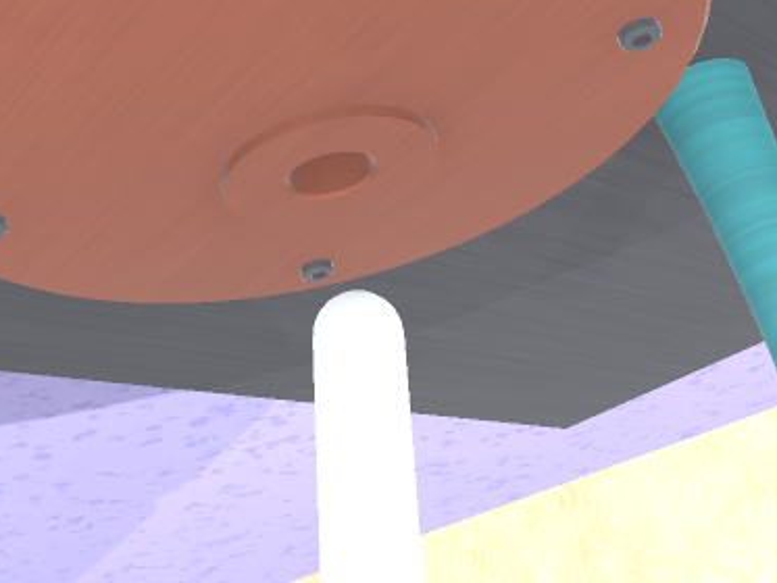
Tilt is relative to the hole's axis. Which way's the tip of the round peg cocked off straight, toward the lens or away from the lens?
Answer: Away

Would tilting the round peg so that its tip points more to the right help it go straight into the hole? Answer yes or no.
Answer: no

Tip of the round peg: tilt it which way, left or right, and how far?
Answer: 10° to the left

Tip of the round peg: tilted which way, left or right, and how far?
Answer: 10° to the right

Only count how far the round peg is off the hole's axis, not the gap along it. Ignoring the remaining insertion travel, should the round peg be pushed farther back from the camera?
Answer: Yes.

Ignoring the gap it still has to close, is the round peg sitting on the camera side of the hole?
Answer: Yes
